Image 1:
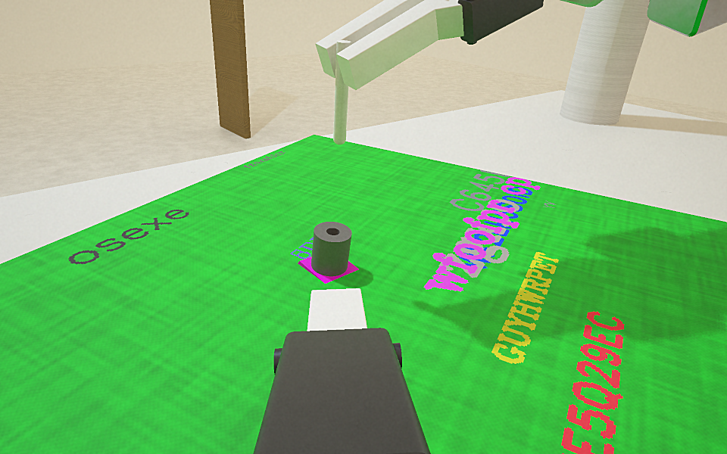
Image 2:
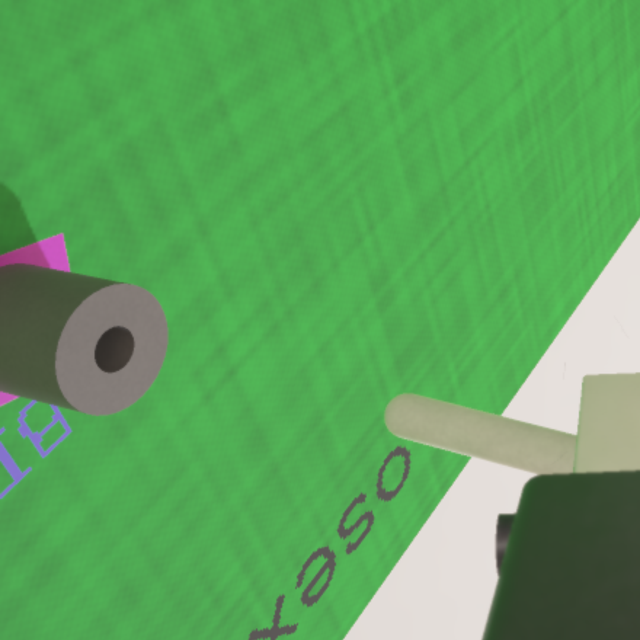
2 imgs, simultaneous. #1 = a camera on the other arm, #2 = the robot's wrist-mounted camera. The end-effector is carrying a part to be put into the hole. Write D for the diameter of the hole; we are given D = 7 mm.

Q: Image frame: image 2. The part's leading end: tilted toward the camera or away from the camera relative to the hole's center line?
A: toward
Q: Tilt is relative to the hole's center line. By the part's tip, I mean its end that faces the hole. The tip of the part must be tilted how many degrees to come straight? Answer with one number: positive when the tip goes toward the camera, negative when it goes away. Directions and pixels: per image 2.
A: -3°
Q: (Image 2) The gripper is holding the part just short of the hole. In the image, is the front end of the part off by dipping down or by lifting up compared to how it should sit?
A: up
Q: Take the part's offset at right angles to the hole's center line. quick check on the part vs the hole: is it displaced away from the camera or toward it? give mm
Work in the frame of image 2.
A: away from the camera, 1 mm
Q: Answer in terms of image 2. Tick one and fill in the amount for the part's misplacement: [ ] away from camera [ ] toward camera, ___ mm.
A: Away from camera, 1 mm
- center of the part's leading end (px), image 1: (339, 144)
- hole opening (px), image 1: (332, 231)
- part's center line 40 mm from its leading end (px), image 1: (343, 54)
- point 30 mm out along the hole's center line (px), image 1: (338, 179)
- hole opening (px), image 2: (114, 349)
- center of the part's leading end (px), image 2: (388, 410)
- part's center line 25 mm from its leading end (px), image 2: (555, 454)
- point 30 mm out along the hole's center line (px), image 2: (275, 385)
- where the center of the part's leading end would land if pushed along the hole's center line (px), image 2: (122, 350)
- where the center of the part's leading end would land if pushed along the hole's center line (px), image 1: (330, 231)
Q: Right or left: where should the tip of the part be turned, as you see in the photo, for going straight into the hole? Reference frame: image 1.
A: left
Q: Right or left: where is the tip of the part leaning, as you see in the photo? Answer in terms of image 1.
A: right
